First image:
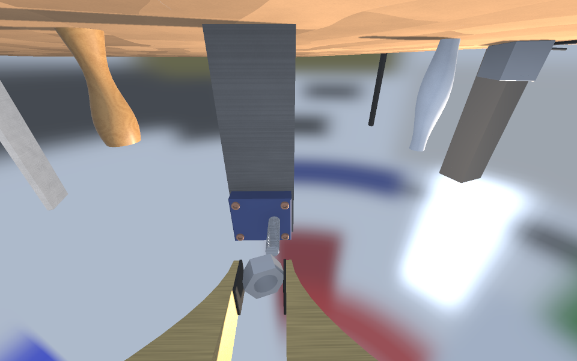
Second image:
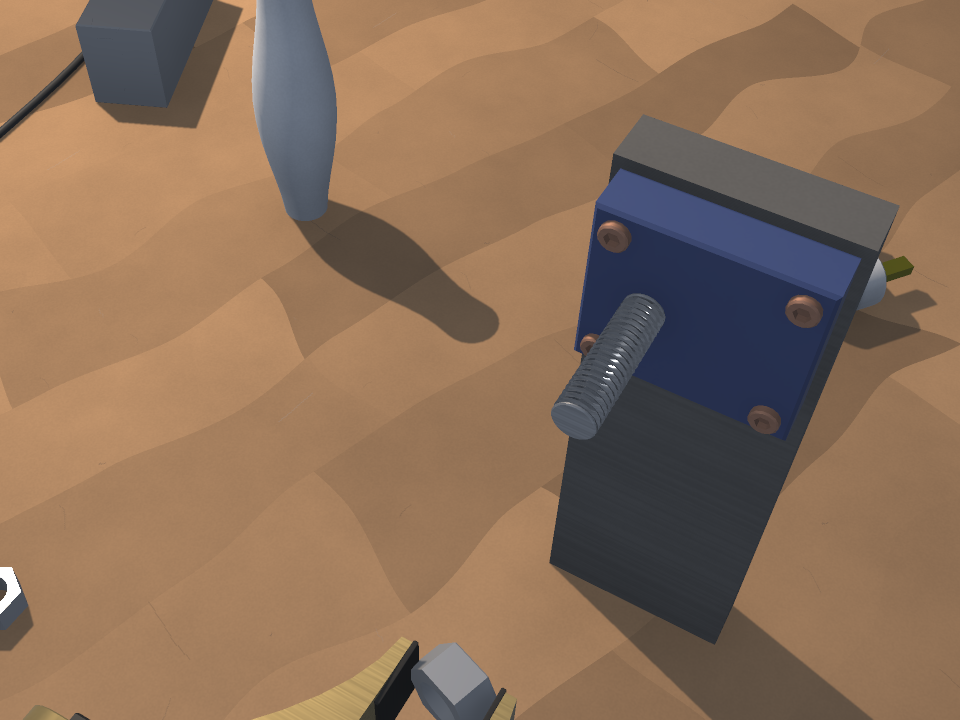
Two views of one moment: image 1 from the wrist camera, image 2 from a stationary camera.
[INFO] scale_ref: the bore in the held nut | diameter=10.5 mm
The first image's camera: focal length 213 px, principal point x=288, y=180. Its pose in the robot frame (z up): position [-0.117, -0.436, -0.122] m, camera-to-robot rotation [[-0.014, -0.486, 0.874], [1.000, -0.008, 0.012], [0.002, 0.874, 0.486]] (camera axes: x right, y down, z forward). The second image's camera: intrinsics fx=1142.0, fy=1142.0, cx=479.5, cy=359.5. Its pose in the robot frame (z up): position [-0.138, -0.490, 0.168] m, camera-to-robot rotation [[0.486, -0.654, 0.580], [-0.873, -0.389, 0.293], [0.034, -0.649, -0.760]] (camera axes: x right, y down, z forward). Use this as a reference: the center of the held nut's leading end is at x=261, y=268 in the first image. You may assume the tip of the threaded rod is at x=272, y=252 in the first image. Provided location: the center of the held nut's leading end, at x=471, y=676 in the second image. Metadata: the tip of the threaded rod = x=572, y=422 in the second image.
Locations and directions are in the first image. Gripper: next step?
Tilt the held nut's rear end 19° left and 3° away from the camera, pivoting on its leading end. Shift the held nut 5 mm right and 34 mm away from the camera. Then slide it straight on.
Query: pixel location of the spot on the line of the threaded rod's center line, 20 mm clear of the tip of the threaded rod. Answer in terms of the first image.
x=270, y=277
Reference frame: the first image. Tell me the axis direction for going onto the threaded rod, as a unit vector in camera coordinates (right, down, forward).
[-0.01, -0.49, 0.87]
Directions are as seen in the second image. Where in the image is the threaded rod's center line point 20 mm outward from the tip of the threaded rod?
x=524, y=498
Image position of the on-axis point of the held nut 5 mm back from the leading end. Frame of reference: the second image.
x=451, y=693
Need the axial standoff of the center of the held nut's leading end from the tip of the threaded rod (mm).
40
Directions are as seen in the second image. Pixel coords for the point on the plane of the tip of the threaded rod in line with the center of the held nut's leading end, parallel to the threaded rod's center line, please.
x=564, y=522
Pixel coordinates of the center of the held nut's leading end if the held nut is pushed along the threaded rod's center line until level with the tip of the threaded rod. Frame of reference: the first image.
x=267, y=213
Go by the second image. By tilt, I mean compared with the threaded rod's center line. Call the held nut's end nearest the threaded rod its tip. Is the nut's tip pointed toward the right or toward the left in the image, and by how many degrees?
Toward the right, 18°
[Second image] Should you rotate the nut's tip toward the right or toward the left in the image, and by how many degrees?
Toward the left, 18°
